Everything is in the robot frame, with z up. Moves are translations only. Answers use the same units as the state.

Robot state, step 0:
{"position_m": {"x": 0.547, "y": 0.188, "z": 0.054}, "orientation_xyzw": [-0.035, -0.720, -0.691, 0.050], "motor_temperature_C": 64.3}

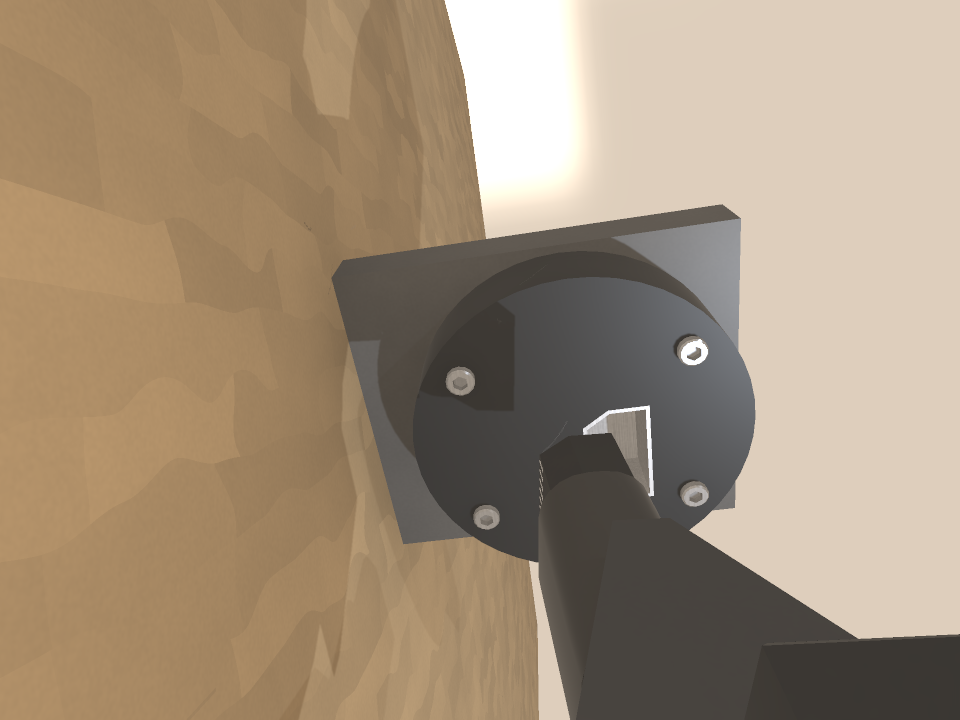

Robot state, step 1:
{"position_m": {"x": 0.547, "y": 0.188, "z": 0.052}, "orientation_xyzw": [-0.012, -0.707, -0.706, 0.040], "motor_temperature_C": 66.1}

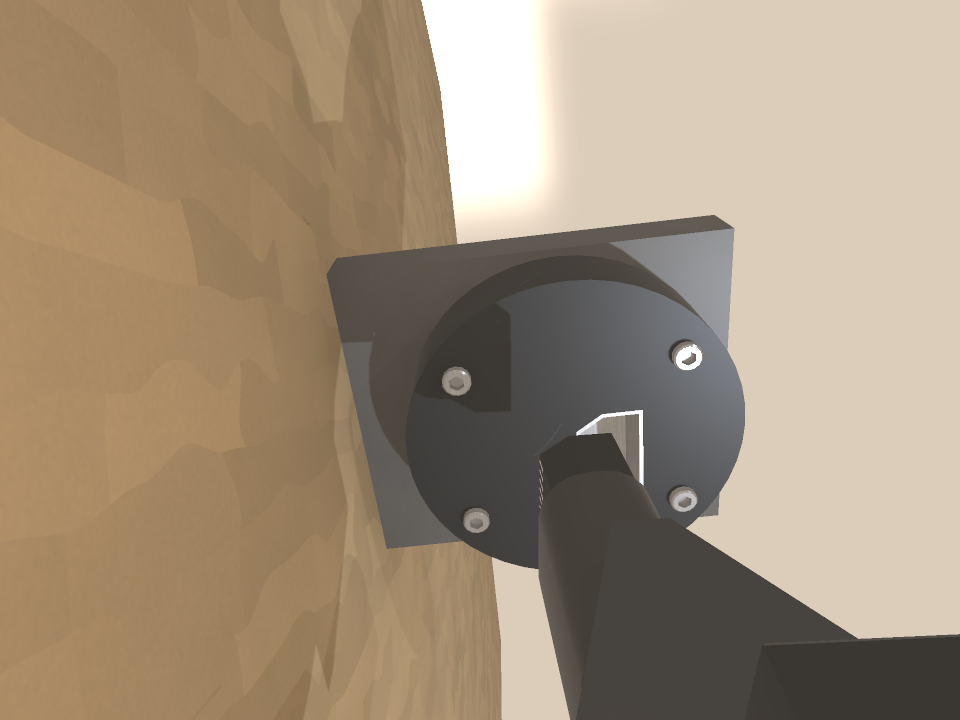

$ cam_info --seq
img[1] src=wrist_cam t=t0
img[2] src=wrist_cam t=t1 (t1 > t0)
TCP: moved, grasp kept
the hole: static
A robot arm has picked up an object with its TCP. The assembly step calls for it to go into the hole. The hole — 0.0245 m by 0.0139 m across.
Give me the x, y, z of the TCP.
{"x": 0.547, "y": 0.188, "z": 0.052}
